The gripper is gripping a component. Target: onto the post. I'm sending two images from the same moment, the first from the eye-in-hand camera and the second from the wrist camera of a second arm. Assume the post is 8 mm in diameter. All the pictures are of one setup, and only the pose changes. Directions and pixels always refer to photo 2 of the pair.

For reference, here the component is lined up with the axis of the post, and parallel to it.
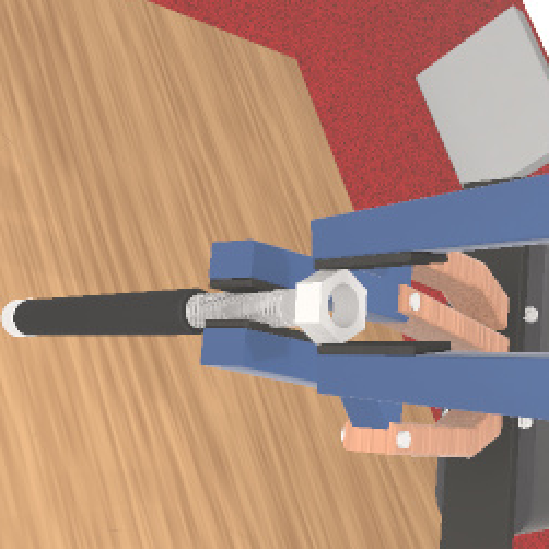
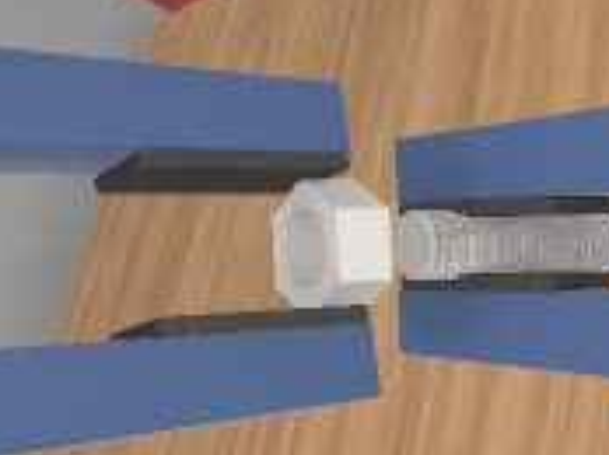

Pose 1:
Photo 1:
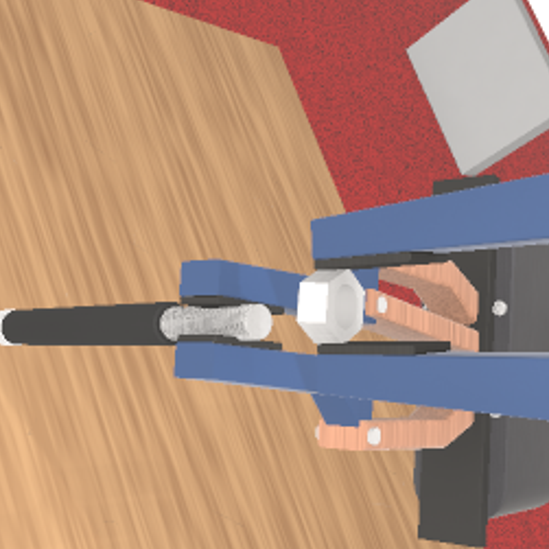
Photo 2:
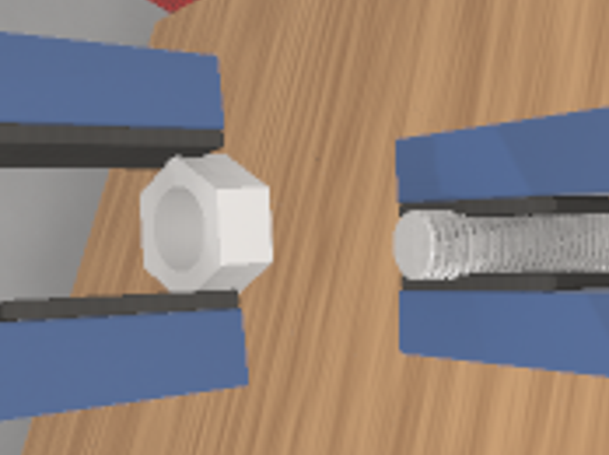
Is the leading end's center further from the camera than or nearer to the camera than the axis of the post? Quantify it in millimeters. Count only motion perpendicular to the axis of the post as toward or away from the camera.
3 mm further

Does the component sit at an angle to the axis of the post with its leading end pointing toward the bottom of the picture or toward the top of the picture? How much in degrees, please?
2 degrees up

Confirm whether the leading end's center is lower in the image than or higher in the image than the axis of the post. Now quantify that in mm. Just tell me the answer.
2 mm higher
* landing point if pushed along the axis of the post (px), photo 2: [393, 223]

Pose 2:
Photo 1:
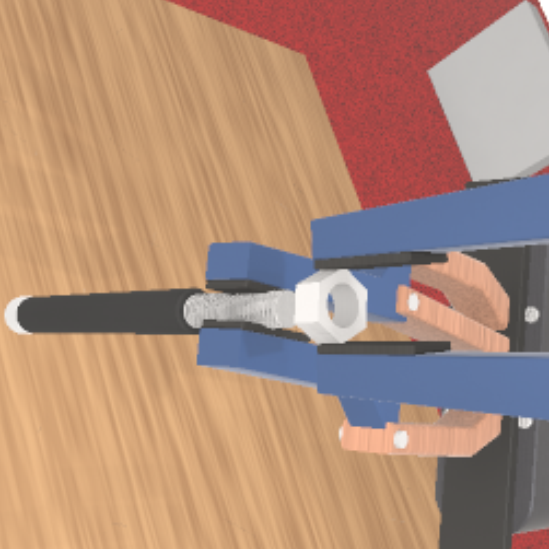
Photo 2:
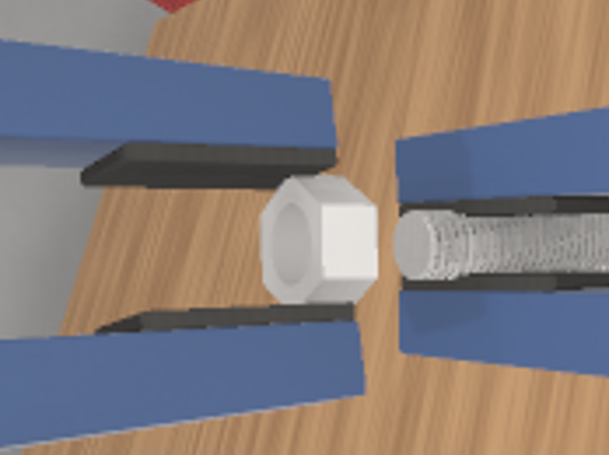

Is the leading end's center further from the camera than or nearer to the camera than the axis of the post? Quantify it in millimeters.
0 mm

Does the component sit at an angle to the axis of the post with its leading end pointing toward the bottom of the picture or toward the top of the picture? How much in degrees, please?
2 degrees down

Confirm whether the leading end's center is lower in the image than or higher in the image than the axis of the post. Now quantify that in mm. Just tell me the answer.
0 mm
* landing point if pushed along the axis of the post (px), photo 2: [411, 243]

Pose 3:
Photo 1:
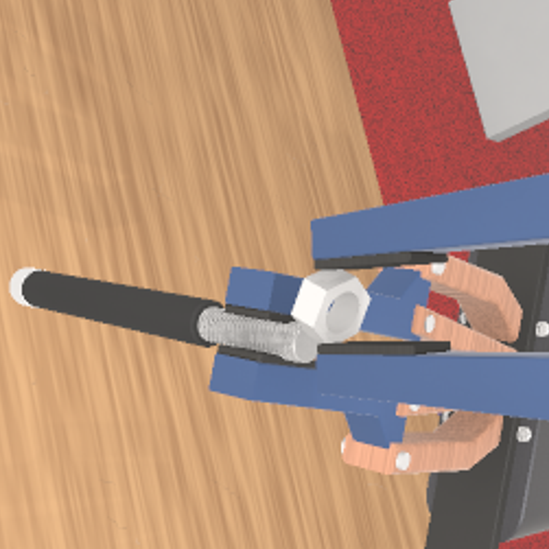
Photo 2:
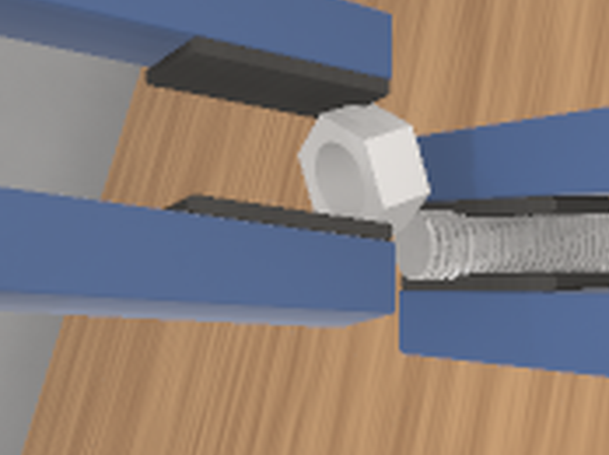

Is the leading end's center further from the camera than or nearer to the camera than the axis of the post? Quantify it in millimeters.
2 mm further

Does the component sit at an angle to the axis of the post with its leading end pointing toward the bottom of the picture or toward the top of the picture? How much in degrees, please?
16 degrees up

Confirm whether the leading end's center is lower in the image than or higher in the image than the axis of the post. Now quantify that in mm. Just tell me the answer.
9 mm higher
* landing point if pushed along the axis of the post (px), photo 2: [403, 165]
